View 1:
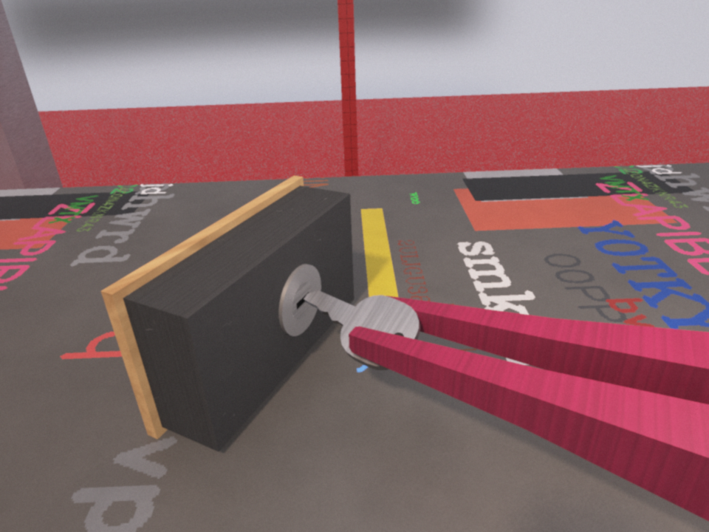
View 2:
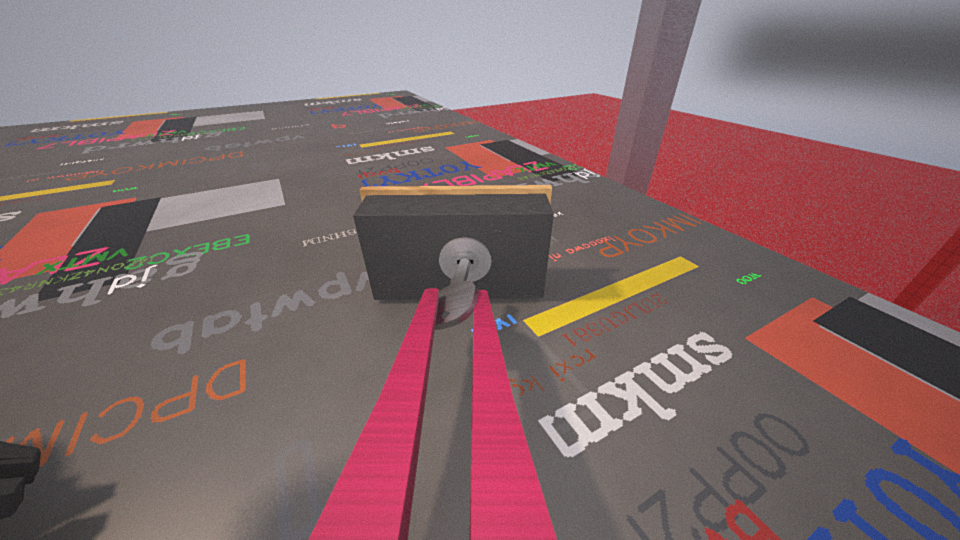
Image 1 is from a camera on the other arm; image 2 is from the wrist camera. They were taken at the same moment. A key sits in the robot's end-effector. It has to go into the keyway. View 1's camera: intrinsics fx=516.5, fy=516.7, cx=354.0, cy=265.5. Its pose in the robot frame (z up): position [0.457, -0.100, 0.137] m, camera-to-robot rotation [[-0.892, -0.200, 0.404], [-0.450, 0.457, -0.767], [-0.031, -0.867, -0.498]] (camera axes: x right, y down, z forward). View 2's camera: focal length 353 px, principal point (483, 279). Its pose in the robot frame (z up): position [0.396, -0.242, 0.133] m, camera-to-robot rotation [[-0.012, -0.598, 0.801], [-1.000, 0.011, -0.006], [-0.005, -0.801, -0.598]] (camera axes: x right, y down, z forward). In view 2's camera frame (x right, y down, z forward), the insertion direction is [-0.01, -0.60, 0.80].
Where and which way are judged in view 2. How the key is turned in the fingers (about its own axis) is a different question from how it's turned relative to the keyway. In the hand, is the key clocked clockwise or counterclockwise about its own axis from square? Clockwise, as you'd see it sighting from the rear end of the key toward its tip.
Counterclockwise
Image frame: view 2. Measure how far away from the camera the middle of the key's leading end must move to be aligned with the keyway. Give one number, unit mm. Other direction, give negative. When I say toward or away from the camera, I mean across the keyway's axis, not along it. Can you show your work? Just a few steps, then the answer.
View 2: tip at (463, 260), keyway at (465, 261)
View 1: tip at (306, 297), keyway at (302, 300)
Let g be the gap along the axis, d the offset away from view 2's camera, and s the offset to the right in view 2
s ≈ -0.7 mm
In view 2 it looks -0.6 mm out along the axis: 0.56 g + 0.83 d = -0.6
In view 1 it looks 1.0 mm out along the axis: 0.88 g + 0.27 d + 0.4 s = 1.0
Solving: g = 2.1 mm, d = -2.1 mm
Answer: +2.1
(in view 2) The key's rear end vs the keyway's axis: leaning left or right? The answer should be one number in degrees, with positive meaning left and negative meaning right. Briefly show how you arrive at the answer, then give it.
Tip at (463, 260)
30 mm back along its center line: (452, 300)
If it were straight, that would be at (461, 297)
The difference has a component of 9.1 px left
At about 2.23 px/mm, that's 9.1 / 2.23 = 4.1 mm
Its rear end leans asin(4.1 / 30) = 8° that way, so its tip points right
Answer: +8
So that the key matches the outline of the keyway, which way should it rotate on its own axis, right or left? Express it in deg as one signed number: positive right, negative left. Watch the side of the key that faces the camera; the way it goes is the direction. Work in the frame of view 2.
+27
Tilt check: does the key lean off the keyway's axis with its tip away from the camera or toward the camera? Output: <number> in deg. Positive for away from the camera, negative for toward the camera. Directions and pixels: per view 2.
-5
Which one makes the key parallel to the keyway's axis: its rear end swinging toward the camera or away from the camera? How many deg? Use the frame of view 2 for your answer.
Toward, 5 degrees
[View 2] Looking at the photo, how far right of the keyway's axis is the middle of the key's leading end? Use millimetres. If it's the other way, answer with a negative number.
-0.7
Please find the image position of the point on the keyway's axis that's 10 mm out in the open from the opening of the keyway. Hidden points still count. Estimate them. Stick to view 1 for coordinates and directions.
(325, 306)
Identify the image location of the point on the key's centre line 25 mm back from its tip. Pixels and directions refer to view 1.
(362, 323)
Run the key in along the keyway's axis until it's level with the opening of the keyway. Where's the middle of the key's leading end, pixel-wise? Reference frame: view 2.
(464, 258)
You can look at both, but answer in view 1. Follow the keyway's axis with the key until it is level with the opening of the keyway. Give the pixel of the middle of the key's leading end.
(301, 296)
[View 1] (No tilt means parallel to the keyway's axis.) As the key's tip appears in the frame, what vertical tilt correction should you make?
Tip tilted down
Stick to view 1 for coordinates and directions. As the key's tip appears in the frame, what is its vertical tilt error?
Tip tilted up
